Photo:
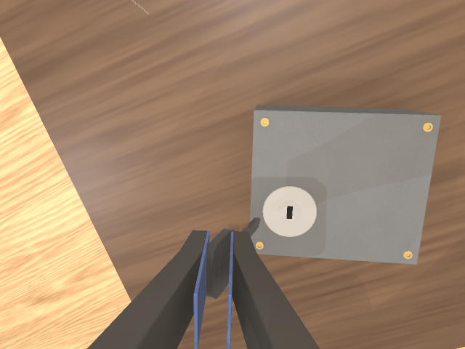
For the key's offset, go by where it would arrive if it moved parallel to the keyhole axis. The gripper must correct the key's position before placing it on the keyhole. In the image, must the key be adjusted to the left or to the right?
To the right

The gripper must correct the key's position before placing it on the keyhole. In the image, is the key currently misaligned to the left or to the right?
To the left

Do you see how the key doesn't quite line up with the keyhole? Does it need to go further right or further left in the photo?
It needs to go further right.

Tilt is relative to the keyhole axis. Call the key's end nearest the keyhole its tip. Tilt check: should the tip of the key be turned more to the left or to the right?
left

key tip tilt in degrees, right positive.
16
